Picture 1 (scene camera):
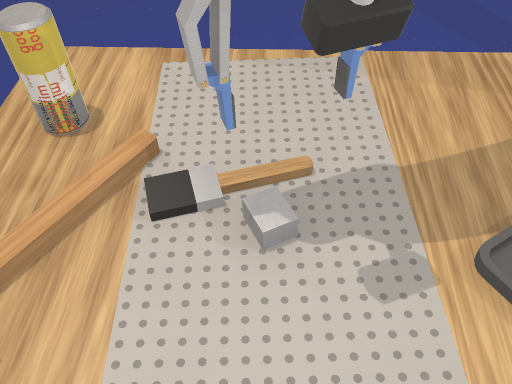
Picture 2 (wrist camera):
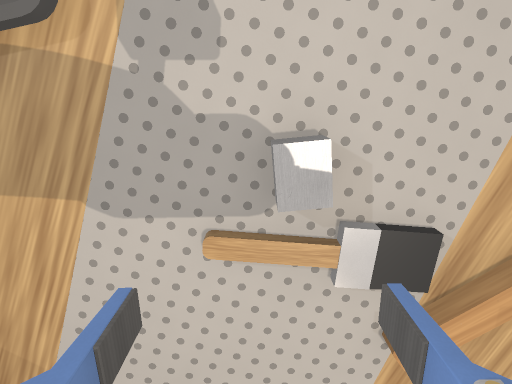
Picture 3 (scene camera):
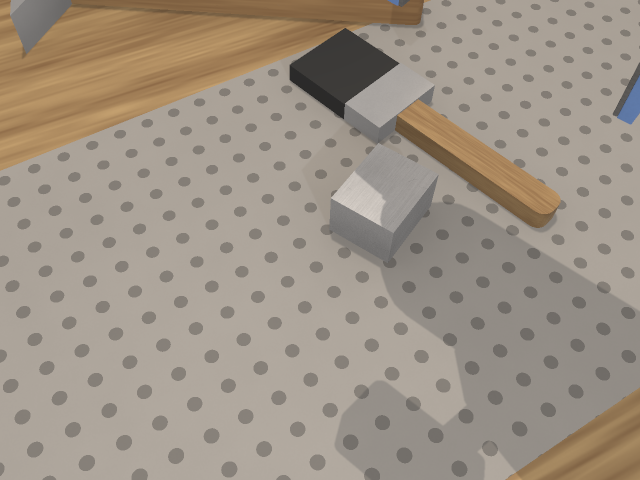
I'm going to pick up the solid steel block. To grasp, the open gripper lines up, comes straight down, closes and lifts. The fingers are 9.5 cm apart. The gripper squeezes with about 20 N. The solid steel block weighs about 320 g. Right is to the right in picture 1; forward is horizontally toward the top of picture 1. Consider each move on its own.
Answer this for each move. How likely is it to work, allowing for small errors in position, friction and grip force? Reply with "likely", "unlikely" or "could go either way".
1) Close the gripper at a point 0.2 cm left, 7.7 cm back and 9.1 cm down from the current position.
unlikely
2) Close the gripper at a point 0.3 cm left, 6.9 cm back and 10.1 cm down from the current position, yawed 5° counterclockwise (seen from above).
could go either way
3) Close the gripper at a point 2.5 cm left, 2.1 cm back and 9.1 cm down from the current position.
likely
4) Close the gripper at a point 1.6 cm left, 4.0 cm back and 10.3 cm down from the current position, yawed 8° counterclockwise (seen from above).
likely
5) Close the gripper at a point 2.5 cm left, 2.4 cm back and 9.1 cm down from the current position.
likely
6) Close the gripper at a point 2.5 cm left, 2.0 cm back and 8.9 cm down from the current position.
likely
